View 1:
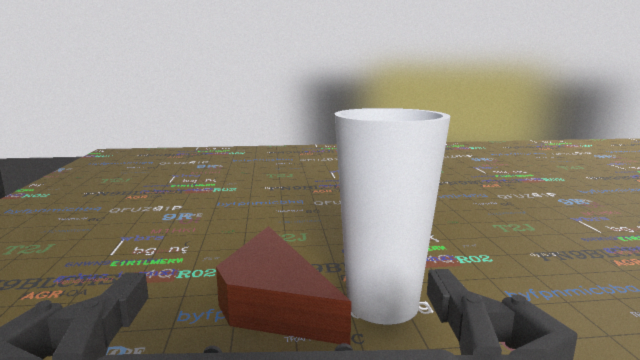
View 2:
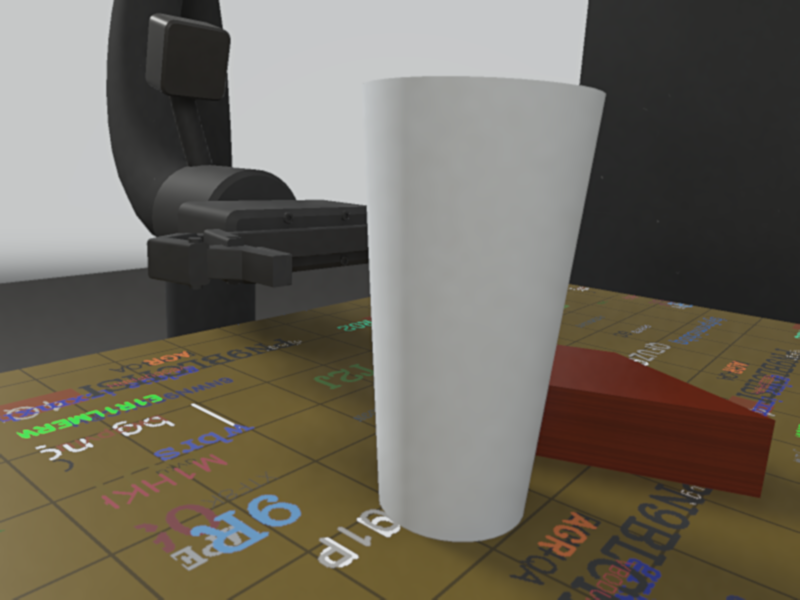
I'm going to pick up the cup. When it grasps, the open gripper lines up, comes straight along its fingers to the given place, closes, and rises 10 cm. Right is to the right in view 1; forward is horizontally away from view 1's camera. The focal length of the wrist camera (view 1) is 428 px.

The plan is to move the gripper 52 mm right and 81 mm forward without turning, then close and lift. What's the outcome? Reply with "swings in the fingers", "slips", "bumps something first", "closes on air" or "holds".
holds
